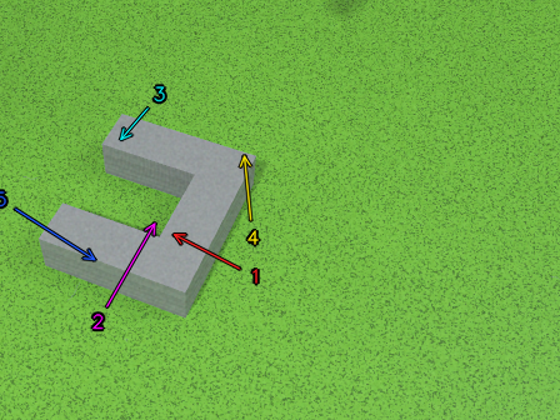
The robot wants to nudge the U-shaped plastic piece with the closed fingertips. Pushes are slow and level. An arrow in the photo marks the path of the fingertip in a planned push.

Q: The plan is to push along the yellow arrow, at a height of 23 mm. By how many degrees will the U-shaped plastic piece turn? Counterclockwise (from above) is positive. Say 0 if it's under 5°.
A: 12
